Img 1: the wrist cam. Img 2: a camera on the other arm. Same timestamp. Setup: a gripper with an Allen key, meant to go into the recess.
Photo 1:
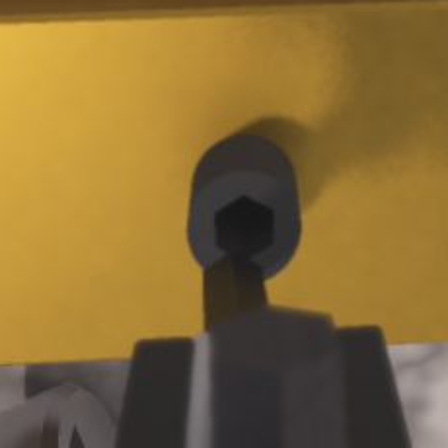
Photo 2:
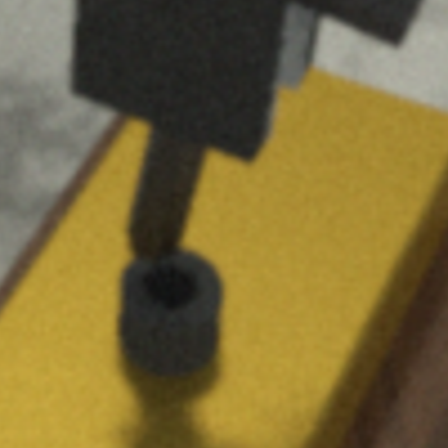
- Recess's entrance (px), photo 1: [244, 228]
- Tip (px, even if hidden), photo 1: [232, 285]
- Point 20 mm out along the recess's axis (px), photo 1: [244, 332]
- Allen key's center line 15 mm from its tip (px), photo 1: [239, 348]
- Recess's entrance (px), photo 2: [170, 286]
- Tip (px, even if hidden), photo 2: [152, 241]
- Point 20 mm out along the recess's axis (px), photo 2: [175, 186]
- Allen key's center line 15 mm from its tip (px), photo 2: [168, 177]
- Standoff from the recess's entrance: 6 mm
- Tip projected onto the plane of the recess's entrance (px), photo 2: [151, 268]
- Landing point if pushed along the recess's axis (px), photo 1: [232, 258]
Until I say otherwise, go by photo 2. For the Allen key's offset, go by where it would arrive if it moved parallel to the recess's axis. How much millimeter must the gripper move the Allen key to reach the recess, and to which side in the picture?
3 mm to the right
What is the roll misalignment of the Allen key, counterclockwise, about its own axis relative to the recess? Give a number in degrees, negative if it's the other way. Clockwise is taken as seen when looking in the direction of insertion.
0
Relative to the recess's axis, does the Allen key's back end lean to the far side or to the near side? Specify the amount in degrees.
7° to the near side
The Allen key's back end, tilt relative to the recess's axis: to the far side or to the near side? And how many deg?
7° to the near side
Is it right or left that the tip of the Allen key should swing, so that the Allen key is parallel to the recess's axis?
Right
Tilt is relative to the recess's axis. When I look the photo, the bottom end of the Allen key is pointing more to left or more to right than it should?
left
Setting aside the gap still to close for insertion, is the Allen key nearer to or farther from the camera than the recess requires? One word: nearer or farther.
farther
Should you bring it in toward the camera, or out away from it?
In toward the camera
